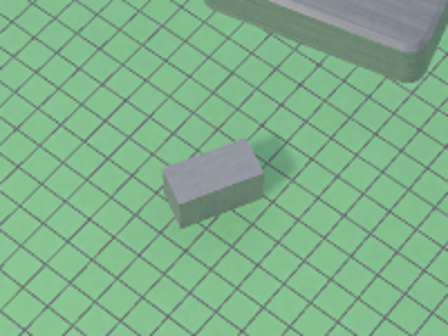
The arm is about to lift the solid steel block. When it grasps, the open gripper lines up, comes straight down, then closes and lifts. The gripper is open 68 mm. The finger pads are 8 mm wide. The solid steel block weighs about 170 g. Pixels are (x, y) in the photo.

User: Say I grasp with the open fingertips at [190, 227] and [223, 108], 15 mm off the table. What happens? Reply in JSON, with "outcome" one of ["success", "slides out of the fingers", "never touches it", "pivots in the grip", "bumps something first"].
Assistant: {"outcome": "success"}
